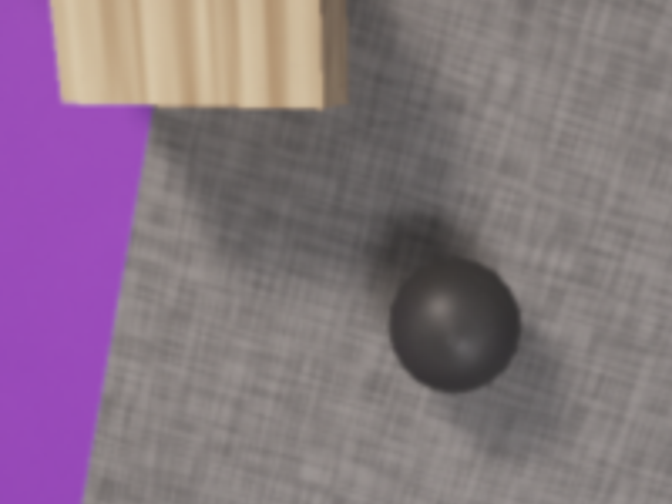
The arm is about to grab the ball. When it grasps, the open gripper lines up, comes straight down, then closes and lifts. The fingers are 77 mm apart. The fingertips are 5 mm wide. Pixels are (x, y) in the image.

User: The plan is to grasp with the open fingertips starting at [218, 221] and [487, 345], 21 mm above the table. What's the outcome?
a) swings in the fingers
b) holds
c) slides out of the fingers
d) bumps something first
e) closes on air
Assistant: d
